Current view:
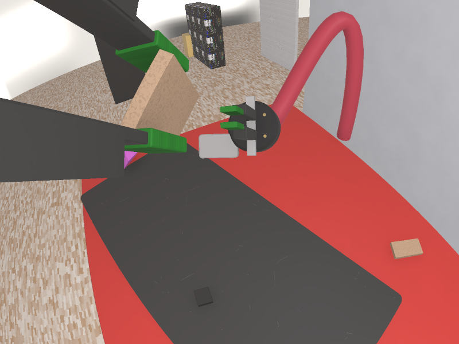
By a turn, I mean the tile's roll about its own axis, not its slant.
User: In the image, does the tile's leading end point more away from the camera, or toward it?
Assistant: Away
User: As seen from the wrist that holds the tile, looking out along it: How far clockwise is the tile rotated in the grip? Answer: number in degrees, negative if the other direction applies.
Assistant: 27
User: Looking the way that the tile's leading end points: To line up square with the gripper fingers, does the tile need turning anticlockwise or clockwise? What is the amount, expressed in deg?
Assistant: 27° anticlockwise
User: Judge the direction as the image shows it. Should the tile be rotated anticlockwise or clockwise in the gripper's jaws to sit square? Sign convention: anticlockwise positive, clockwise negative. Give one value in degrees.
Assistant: 27
